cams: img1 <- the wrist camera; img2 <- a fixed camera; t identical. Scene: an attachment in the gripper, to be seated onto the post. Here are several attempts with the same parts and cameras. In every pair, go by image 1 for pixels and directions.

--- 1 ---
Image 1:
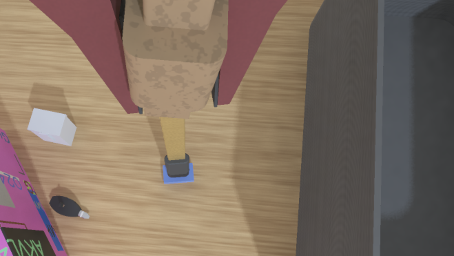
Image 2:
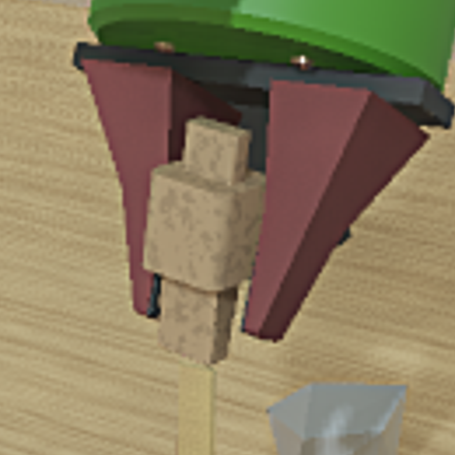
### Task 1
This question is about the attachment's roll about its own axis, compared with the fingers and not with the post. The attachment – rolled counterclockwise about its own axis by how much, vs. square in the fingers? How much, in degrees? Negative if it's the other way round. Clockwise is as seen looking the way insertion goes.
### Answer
-7
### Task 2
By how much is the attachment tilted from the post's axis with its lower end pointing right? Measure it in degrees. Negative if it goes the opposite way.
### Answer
-6
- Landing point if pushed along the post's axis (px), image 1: (167, 111)

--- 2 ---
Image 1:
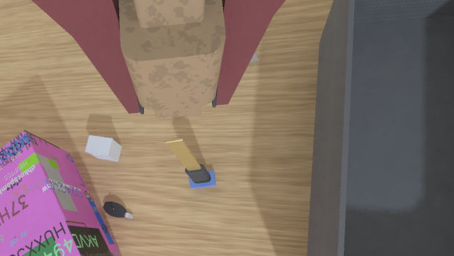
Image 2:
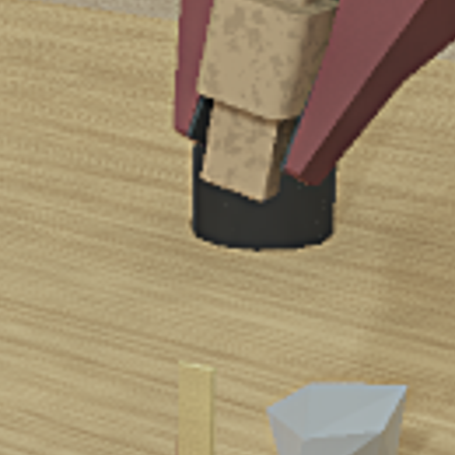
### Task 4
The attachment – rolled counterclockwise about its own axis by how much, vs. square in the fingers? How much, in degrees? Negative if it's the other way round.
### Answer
0
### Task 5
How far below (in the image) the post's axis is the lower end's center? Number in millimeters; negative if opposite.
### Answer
4.9
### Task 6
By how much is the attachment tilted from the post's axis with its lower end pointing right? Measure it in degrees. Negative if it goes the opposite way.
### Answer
-11
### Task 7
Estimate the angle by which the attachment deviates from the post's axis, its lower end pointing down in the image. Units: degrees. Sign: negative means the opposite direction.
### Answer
1
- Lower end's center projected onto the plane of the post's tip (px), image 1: (198, 147)

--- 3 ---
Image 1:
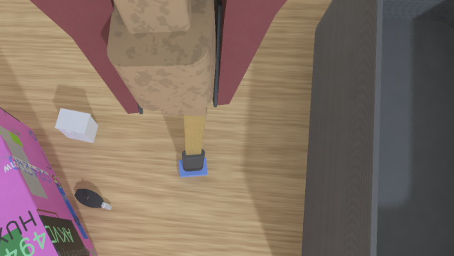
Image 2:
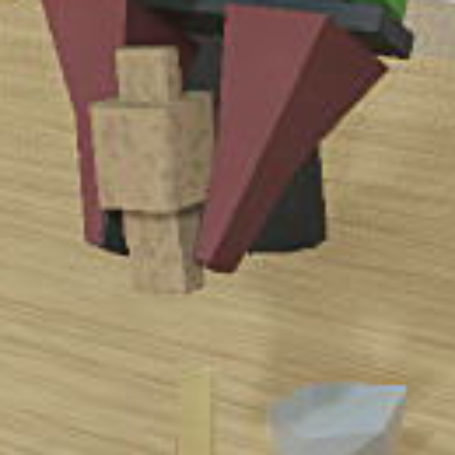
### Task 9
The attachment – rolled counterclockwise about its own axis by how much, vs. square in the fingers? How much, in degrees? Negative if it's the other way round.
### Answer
-9
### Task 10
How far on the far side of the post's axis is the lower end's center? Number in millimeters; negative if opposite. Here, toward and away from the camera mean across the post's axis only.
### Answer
-6.6
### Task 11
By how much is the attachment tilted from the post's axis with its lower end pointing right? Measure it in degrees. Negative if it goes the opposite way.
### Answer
7
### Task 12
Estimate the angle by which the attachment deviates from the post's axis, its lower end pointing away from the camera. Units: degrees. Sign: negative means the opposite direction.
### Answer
1
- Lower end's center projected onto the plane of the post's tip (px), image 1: (186, 126)

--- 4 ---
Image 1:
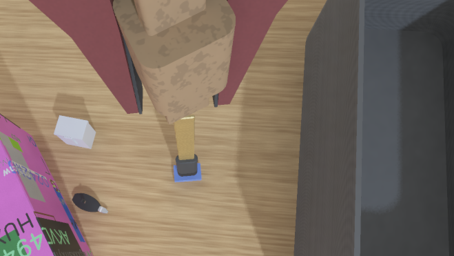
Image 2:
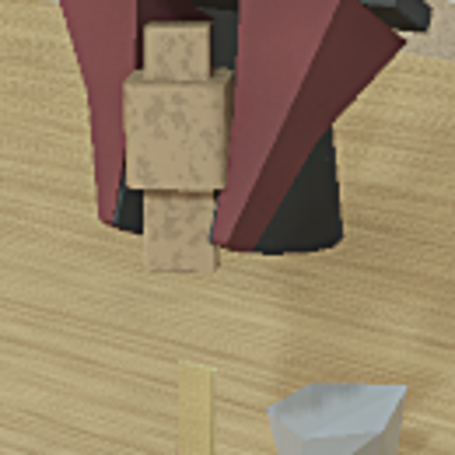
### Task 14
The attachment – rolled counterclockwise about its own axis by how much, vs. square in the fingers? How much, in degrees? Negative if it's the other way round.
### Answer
21
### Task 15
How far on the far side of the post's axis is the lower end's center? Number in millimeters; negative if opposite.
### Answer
-8.0
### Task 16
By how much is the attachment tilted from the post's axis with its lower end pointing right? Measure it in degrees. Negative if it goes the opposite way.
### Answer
2
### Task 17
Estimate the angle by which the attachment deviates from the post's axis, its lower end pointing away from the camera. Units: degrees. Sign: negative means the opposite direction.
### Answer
0
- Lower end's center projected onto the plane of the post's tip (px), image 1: (186, 134)

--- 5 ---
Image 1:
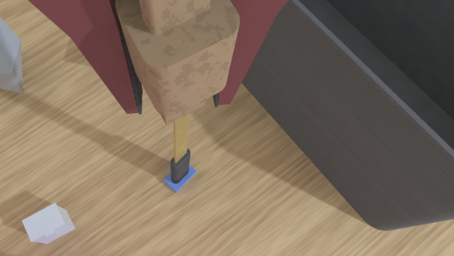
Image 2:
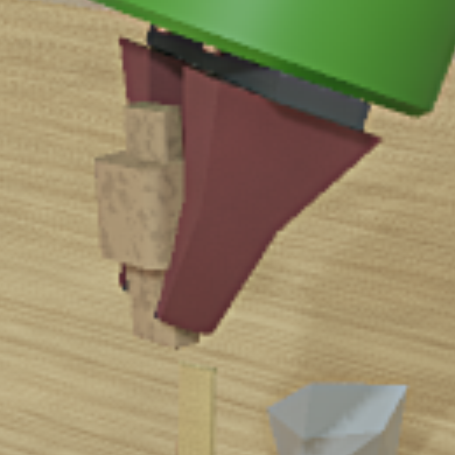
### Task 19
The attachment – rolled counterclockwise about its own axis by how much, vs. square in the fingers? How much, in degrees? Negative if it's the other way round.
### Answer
23
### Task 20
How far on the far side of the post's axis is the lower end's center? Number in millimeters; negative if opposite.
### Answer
-7.1
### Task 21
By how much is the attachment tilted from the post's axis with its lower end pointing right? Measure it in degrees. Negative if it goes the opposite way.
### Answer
2
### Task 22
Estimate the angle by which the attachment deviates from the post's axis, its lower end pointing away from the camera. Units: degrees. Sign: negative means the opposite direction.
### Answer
4
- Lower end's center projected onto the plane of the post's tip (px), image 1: (180, 116)
